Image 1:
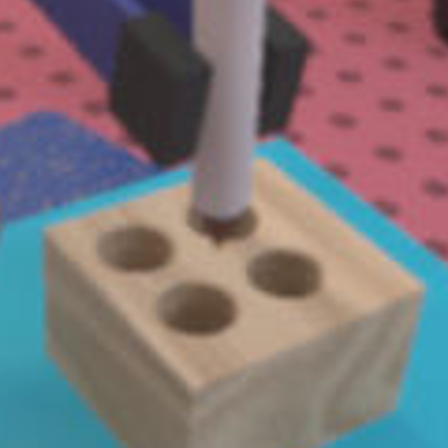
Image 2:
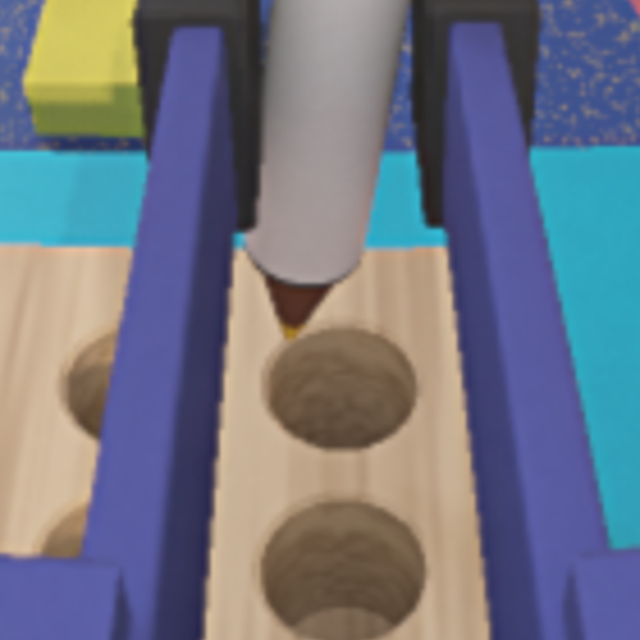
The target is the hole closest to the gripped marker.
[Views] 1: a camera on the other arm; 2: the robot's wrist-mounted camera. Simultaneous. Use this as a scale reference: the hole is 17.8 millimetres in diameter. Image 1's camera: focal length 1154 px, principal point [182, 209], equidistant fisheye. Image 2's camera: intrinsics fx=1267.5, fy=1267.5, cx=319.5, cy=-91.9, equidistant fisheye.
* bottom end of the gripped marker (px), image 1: [218, 249]
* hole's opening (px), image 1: [196, 306]
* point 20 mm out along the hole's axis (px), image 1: [203, 230]
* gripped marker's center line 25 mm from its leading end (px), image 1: [222, 160]
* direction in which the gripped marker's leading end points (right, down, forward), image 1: [-0.01, 0.71, 0.70]
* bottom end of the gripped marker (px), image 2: [289, 337]
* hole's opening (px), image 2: [342, 383]
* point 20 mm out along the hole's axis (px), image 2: [341, 282]
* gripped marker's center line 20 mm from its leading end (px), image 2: [309, 207]
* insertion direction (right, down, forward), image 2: [0.02, 0.81, 0.58]
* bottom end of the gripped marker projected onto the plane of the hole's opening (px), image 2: [293, 395]
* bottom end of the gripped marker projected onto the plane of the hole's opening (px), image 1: [213, 293]

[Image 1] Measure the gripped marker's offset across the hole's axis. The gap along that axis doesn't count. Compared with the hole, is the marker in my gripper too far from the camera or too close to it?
It's too far from the camera.

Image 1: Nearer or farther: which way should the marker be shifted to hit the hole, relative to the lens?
Nearer

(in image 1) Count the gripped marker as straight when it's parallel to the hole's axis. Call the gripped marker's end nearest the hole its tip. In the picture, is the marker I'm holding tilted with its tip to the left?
No

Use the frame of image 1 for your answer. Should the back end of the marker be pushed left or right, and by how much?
Right, 2.2°

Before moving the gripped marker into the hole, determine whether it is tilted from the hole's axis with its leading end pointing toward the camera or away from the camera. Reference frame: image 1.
away

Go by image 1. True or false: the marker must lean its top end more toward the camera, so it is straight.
False

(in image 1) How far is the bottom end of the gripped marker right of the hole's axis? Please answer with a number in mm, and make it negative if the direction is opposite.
3
